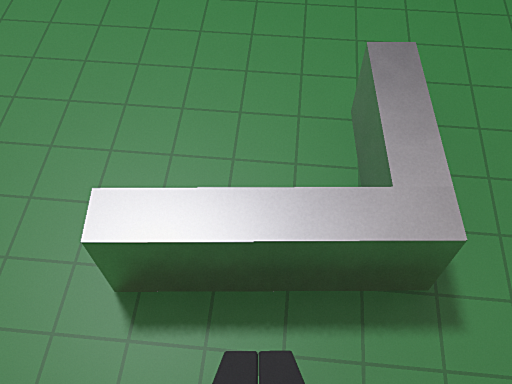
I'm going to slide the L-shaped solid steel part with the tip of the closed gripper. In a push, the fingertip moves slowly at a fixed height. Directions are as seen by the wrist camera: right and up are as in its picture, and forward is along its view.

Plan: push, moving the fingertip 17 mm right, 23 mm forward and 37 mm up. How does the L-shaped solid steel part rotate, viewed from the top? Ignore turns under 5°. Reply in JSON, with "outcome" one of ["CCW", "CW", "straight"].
{"outcome": "straight"}

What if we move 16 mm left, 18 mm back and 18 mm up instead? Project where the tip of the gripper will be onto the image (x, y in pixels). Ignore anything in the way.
(187, 332)

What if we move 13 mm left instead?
(206, 381)
